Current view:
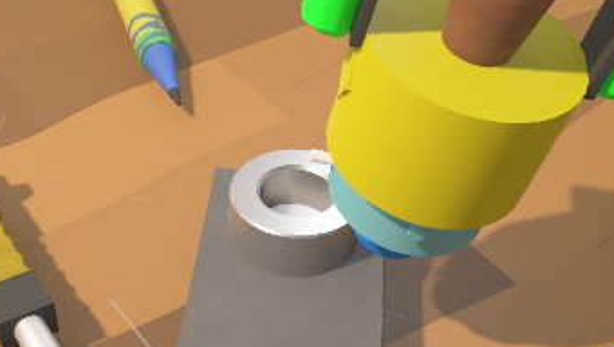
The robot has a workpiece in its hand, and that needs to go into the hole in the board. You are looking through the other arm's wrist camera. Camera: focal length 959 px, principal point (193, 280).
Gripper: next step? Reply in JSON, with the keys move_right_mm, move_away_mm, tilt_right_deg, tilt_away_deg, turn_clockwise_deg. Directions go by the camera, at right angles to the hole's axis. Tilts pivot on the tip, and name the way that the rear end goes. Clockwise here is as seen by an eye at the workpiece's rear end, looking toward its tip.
{"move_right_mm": -17.3, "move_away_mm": 9.5, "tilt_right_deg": -10, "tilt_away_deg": 5, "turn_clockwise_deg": 0}
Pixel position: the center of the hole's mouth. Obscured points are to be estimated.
(297, 190)
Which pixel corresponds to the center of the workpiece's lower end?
(389, 230)
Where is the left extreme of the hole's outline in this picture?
(260, 185)
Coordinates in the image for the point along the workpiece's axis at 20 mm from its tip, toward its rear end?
(427, 149)
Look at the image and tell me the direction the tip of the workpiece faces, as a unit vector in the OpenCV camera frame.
[-0.15, 0.61, 0.78]
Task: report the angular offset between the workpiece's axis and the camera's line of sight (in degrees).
45
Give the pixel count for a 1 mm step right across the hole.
5.4
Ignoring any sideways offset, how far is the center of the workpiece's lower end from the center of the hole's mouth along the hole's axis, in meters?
0.001 m
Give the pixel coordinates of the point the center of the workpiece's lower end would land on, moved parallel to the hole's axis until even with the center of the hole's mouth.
(388, 236)
